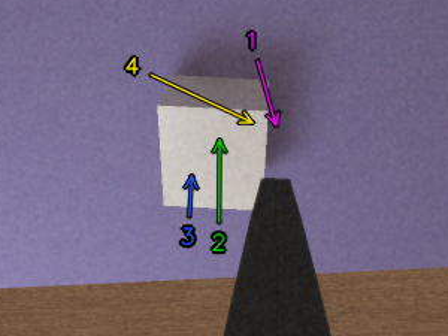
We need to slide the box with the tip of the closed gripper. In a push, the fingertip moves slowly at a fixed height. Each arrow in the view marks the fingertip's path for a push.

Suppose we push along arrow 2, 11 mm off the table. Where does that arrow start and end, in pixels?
From (219, 222) to (219, 140)

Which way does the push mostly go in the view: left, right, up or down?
up

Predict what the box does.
It slides along with almost no turn.
